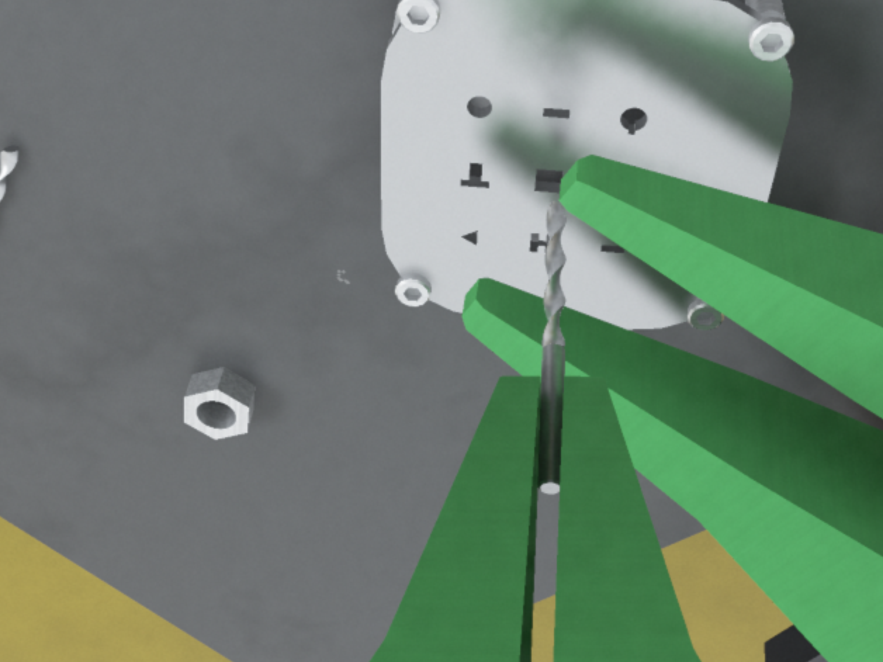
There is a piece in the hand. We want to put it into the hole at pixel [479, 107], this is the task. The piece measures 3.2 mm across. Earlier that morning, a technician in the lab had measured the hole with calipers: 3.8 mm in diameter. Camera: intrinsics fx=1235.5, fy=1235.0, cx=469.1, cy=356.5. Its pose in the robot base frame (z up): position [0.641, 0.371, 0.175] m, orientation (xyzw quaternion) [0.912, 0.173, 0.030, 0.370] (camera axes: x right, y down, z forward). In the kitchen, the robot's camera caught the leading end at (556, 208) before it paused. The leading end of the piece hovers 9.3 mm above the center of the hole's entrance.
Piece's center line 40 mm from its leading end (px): (551, 424)
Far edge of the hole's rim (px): (479, 117)
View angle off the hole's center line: 32.2°
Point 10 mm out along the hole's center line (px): (474, 144)
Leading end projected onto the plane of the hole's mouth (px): (558, 172)
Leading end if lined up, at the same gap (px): (475, 141)
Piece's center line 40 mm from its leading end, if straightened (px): (550, 398)

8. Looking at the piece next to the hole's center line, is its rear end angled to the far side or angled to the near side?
Far side

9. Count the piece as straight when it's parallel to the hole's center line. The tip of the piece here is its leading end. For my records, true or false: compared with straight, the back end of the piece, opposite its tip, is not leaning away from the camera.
False

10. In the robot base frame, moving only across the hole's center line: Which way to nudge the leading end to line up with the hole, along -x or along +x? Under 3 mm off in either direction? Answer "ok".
-x

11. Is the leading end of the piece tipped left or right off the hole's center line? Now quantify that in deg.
Left, 0.9°

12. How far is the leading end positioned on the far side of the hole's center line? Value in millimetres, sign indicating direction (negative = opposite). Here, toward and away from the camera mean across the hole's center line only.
+10.7

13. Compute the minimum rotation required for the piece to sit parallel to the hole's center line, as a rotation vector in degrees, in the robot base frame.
[-7, -3, 0]

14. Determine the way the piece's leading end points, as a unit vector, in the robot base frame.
[-0.06, 0.12, -0.99]
